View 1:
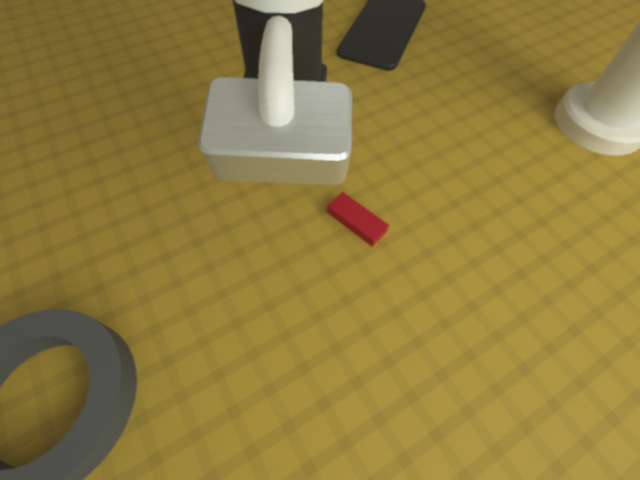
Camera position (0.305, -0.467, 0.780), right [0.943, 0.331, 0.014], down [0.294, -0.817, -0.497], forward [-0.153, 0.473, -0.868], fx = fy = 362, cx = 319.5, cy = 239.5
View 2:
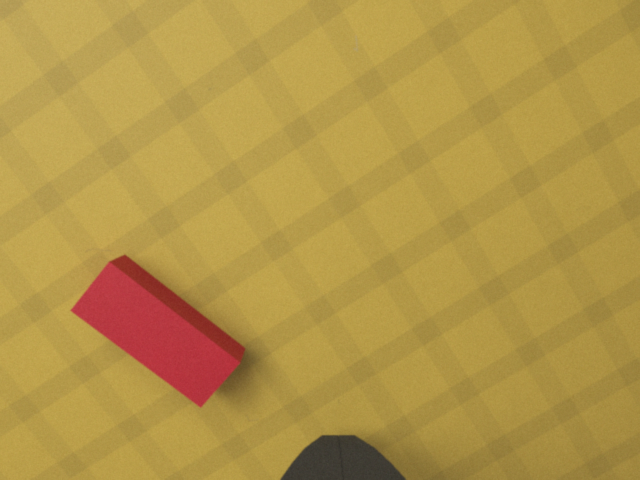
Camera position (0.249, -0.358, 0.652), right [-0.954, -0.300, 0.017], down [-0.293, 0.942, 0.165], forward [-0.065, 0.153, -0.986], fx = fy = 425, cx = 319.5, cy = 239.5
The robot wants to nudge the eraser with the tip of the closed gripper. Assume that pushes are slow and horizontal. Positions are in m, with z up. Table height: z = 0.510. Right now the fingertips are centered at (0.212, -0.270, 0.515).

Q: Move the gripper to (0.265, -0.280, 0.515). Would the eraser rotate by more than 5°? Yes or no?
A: Yes

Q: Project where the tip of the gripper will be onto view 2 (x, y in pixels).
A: (200, 374)

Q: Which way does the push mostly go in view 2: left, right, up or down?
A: left

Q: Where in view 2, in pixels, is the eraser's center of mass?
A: (162, 330)

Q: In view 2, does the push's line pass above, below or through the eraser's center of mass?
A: Below it
